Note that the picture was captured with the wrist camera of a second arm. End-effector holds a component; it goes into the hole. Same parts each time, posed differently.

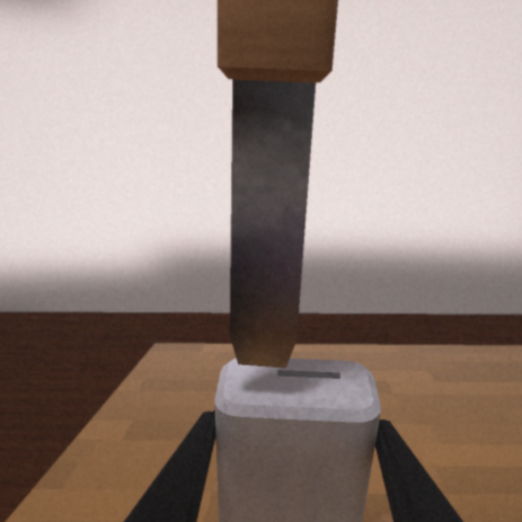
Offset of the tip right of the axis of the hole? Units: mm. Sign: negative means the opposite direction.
-12
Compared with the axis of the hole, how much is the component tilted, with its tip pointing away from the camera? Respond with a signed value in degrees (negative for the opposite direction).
-2.9
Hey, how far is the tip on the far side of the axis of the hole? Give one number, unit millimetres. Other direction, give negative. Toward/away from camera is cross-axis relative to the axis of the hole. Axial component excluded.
-10
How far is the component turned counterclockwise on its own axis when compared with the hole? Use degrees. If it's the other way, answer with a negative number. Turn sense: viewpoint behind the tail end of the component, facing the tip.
-1.8

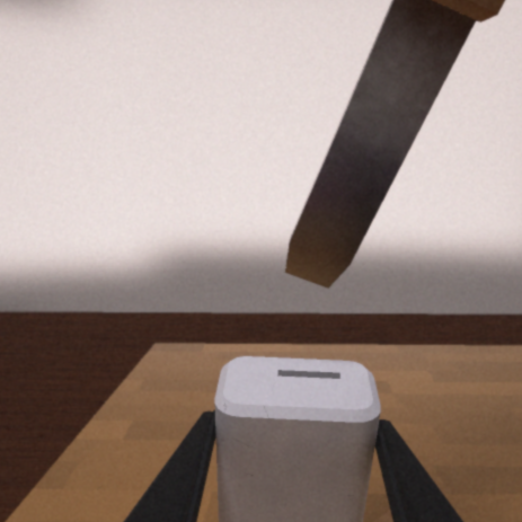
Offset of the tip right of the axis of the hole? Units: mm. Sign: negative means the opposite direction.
-2
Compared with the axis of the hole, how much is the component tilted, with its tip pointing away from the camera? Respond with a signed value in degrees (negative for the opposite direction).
3.2
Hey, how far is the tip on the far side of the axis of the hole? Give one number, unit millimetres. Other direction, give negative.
4
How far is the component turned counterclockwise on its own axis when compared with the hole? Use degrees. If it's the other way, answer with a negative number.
0.0

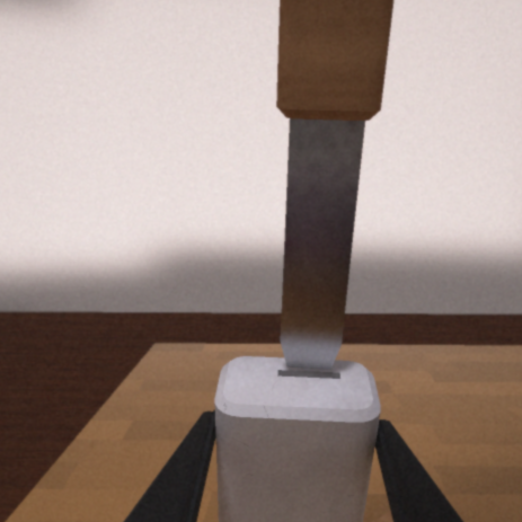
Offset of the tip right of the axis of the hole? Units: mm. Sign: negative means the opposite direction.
0
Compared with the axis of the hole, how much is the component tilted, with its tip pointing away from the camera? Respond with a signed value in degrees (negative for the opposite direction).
0.0
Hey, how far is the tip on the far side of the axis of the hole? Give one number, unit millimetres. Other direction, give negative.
2
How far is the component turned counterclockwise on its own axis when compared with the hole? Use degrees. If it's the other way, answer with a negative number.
-1.3

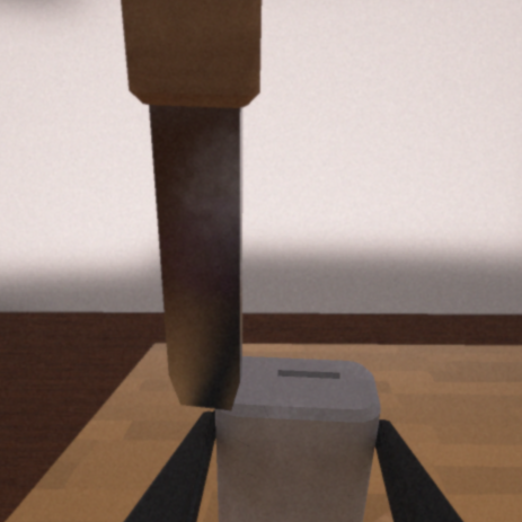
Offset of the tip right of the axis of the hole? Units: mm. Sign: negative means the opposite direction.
-25
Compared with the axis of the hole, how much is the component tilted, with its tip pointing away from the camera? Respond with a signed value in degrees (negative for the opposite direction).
-1.1
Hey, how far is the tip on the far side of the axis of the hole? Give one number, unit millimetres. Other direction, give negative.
-23
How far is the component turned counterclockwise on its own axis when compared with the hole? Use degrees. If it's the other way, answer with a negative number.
-6.5

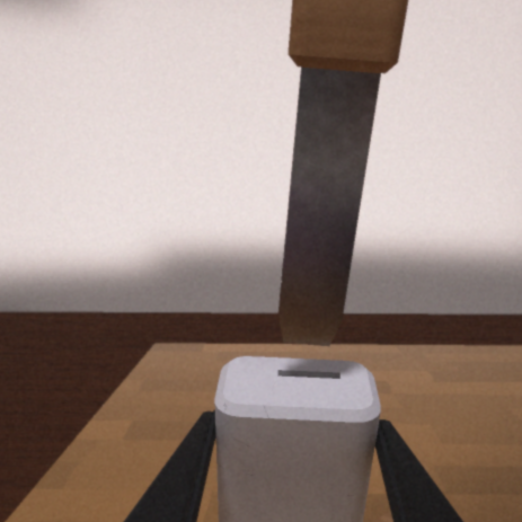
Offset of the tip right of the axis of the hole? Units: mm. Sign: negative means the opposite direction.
-1
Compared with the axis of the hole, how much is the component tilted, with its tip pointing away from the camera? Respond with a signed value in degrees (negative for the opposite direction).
-1.6
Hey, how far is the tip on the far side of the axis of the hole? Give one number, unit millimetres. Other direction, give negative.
-2
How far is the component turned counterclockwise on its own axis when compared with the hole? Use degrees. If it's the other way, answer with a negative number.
0.0

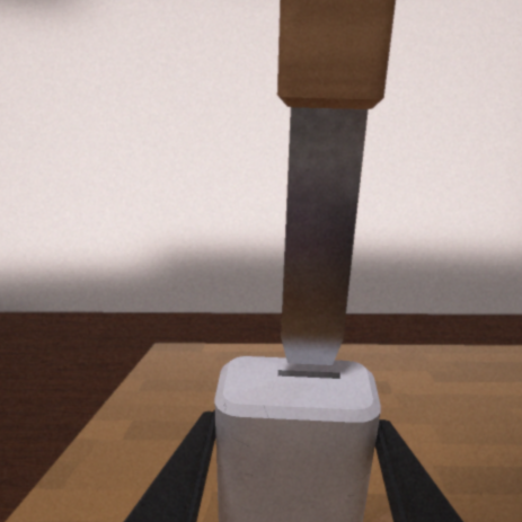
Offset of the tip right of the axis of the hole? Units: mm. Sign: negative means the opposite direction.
0
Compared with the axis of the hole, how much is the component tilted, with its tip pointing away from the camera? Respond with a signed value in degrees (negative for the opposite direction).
0.0
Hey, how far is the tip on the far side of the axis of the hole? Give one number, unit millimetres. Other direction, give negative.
0
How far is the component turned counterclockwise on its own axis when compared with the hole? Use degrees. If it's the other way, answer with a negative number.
0.0

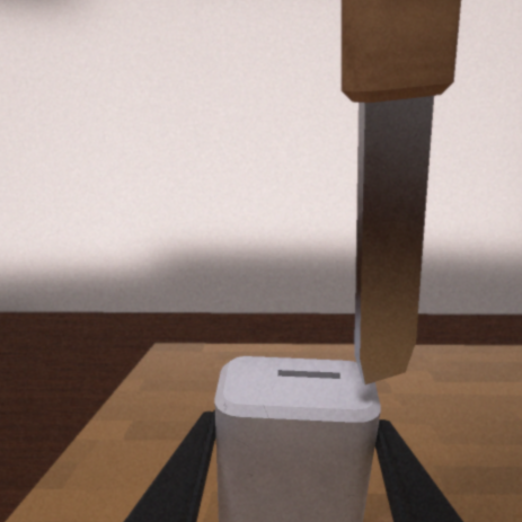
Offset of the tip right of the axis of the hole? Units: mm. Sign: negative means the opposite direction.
19
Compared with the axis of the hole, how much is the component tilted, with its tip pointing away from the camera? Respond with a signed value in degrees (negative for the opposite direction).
-1.5
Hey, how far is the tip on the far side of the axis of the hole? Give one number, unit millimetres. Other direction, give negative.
-7
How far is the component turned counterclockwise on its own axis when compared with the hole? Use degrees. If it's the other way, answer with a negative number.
27.0

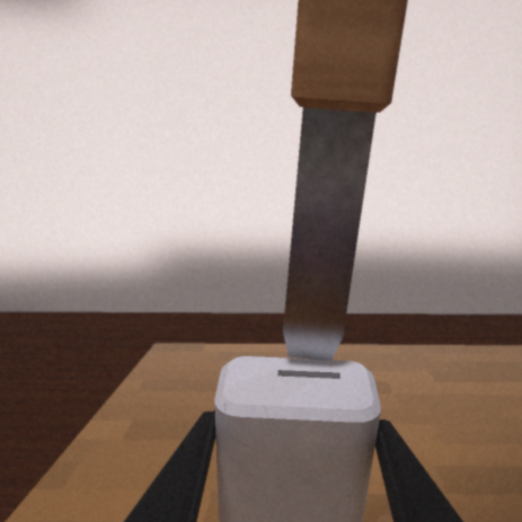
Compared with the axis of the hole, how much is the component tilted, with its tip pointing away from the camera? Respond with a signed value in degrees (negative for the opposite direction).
-2.3
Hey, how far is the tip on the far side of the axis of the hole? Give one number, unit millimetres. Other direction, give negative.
4
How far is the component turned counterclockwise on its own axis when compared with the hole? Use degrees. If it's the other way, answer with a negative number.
-2.5
